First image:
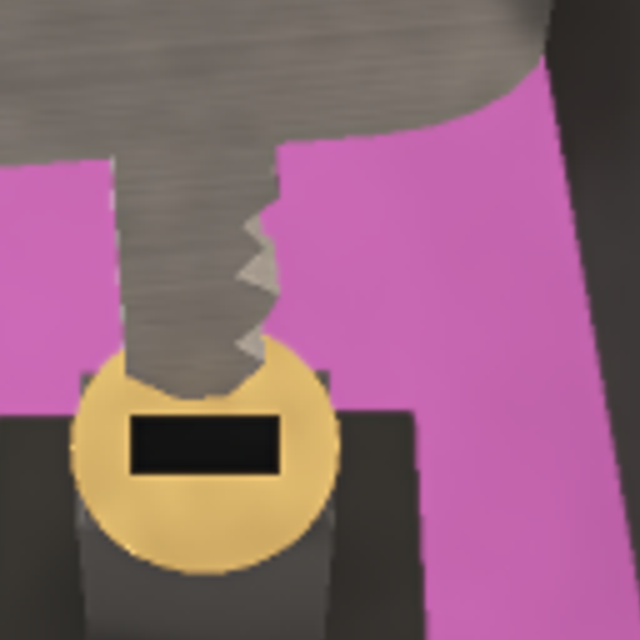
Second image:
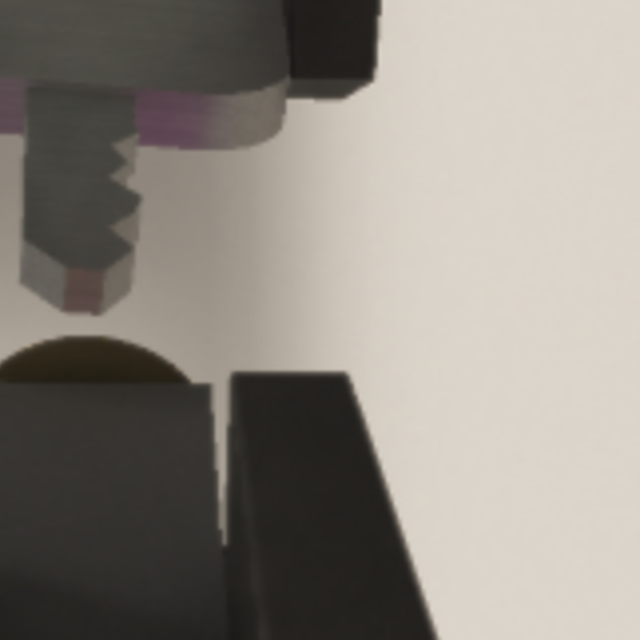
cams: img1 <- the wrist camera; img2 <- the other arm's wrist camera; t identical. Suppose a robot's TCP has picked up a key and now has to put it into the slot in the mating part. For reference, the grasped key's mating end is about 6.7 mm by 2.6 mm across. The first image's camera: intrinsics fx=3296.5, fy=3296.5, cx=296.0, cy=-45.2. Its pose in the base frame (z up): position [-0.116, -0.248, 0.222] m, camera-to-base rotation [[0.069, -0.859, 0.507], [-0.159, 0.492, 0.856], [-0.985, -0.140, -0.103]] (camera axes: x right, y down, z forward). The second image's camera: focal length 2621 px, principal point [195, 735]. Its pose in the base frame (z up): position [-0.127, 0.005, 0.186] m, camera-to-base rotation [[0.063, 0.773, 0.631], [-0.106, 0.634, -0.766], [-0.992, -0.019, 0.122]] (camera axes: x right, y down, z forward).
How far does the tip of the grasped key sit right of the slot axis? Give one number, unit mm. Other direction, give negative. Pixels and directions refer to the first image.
-0.1
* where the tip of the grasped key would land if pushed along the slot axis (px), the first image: [202, 477]
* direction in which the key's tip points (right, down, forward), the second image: [0.04, 0.60, -0.80]
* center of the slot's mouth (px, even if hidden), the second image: [86, 447]
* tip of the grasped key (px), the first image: [201, 371]
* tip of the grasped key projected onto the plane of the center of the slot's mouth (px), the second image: [83, 419]
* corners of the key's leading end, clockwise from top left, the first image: [176, 346], [222, 342], [227, 396], [181, 400]

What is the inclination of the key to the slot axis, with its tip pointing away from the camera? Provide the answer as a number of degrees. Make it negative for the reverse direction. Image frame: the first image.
-2

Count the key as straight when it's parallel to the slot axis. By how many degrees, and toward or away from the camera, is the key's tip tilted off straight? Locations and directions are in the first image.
2 degrees, toward the camera.
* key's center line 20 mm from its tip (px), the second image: [82, 133]

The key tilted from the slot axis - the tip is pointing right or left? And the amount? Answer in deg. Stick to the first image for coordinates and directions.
0 degrees
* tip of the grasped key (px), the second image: [83, 292]
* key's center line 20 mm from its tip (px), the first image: [197, 149]
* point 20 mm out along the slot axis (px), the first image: [204, 265]

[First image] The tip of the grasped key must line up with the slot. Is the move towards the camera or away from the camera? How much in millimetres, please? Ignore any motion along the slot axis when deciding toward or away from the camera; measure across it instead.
1.6 mm away

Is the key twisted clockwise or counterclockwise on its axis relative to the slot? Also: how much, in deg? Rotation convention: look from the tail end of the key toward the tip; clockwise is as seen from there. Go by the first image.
5 degrees counterclockwise
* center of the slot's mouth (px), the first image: [205, 444]
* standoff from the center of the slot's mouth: 12.5 mm
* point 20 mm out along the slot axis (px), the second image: [86, 250]
